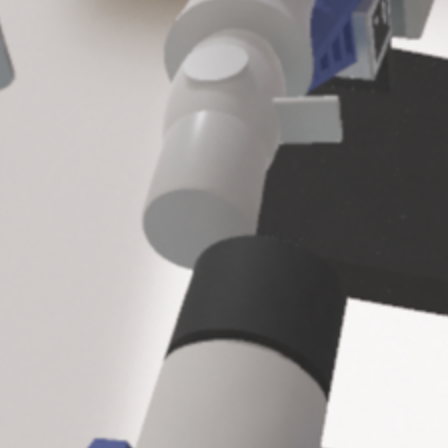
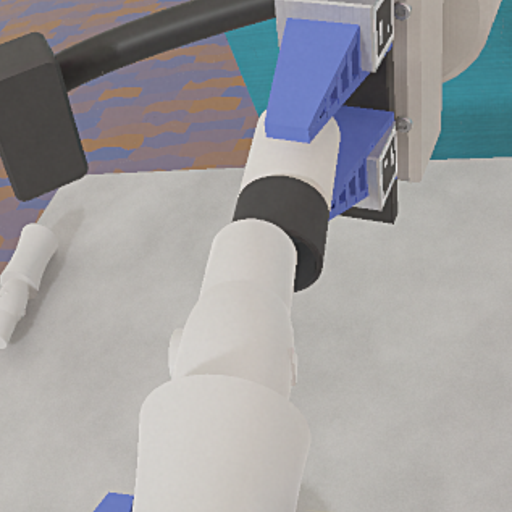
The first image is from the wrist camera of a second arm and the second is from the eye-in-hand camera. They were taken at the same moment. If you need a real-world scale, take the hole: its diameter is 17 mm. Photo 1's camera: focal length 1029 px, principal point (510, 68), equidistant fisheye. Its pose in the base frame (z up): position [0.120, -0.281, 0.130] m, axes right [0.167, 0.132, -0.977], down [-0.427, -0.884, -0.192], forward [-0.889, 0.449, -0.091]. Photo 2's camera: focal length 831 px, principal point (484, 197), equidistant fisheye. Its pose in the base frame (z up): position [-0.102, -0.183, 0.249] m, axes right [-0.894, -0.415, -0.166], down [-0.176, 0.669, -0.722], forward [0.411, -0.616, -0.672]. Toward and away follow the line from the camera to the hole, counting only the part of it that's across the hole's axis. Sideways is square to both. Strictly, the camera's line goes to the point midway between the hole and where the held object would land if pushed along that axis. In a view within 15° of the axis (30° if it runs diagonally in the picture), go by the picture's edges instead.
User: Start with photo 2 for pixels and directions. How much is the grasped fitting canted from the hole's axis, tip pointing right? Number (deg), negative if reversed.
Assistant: -1
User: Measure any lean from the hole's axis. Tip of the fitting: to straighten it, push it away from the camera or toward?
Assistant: Toward
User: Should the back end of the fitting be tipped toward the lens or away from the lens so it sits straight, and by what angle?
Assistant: Away from the lens, 7°
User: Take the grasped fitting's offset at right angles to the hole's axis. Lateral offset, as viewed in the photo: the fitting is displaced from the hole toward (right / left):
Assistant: Left
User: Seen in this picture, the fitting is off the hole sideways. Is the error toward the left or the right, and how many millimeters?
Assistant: Toward the left, 3.8 mm
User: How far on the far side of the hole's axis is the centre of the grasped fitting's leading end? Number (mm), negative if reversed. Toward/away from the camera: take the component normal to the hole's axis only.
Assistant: -11.0
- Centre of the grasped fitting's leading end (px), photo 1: (196, 231)
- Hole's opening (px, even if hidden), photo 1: (270, 288)
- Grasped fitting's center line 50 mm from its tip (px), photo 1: (245, 32)
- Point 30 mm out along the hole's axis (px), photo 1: (312, 133)
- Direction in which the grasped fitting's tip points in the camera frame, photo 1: [0.08, 0.54, -0.84]
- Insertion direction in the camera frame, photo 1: [-0.03, 0.59, -0.81]
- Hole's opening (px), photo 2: (273, 262)
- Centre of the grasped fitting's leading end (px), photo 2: (254, 251)
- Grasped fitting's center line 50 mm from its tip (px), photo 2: (216, 488)
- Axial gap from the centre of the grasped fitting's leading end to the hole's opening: 8.5 mm
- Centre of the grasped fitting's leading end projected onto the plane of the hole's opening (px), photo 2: (261, 218)
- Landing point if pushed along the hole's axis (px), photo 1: (179, 279)
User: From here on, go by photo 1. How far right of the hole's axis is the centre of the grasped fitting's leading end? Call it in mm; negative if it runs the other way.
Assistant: -11.0
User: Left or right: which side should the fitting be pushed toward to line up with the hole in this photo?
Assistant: right
